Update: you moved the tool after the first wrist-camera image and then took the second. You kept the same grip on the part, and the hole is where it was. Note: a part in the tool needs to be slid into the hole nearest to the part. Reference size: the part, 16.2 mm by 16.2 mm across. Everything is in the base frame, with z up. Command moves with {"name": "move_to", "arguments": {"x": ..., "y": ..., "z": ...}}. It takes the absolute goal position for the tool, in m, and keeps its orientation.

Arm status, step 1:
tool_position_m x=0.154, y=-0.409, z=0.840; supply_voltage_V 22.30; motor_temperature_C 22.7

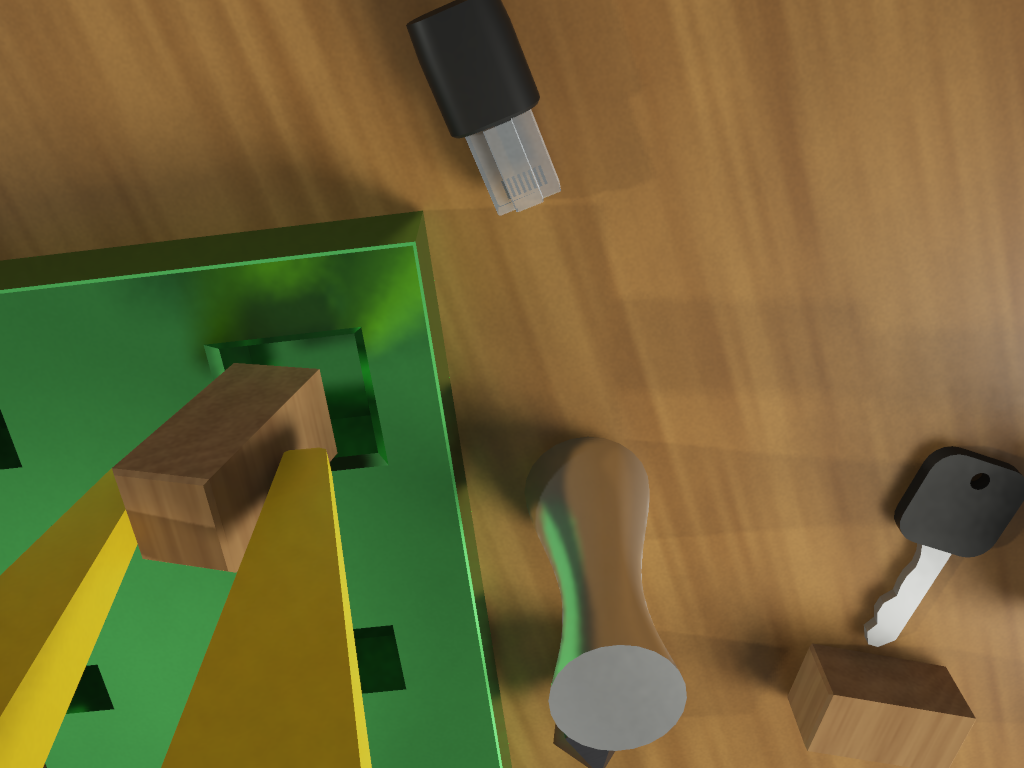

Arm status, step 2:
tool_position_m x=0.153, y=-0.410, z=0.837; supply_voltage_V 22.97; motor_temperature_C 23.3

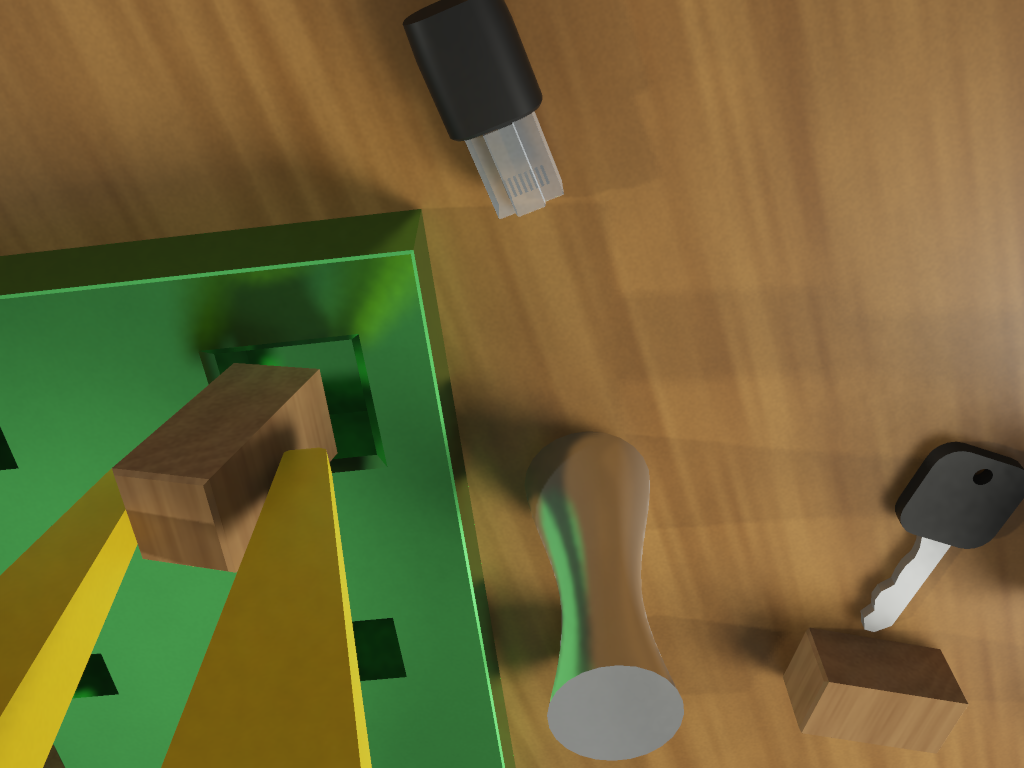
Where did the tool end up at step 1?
x=0.154, y=-0.409, z=0.840
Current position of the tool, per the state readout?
x=0.153, y=-0.410, z=0.837
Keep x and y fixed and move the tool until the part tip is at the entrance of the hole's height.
{"name": "move_to", "arguments": {"x": 0.153, "y": -0.410, "z": 0.833}}
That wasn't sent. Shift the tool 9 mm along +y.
{"name": "move_to", "arguments": {"x": 0.153, "y": -0.401, "z": 0.837}}
